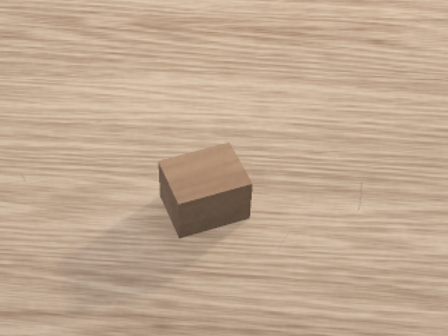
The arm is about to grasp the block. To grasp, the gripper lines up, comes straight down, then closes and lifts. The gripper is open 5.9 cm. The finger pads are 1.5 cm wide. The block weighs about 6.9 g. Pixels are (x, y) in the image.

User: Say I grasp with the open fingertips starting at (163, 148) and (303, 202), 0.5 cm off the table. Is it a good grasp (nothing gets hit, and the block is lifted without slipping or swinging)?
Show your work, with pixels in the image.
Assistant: Way in: clear.
The fingers overlap it by 1.4 cm from their tips.
They meet a corner or a slope.
That's too steep for friction to hold.
Answer: No
